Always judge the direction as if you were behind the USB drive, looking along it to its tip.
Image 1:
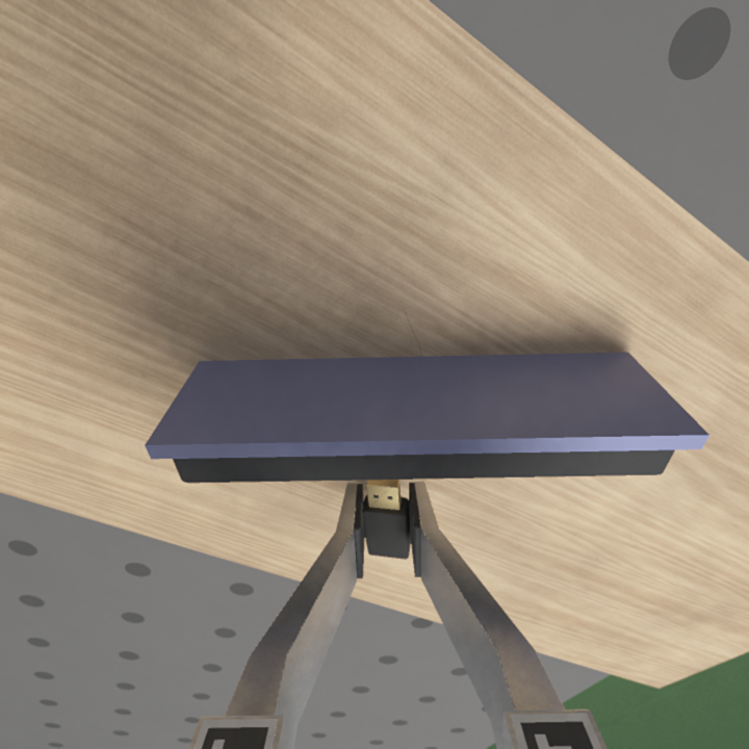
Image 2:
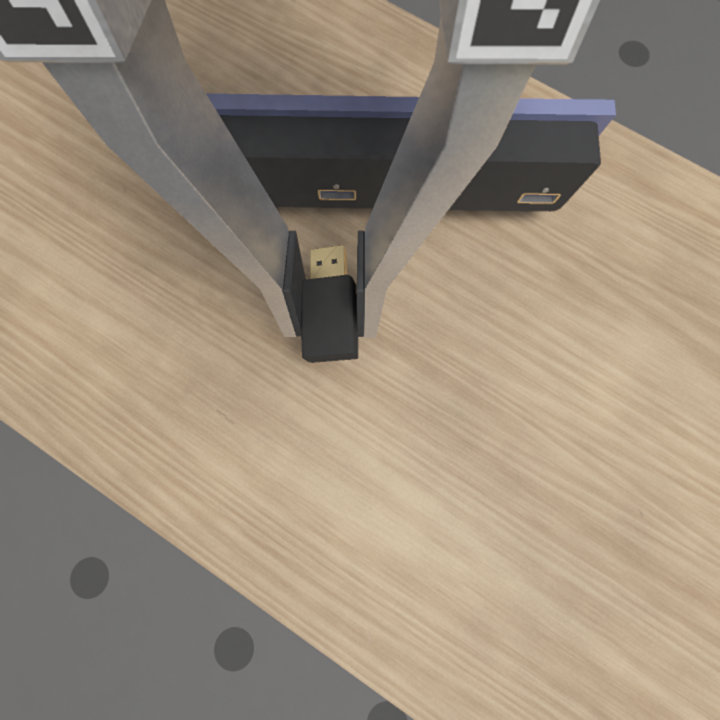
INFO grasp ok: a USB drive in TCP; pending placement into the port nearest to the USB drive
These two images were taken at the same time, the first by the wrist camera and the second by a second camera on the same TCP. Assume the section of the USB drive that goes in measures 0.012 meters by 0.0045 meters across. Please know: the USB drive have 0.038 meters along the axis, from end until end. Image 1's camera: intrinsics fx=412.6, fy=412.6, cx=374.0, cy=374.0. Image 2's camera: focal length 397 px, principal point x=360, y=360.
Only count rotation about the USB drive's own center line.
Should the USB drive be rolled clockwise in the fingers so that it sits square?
yes
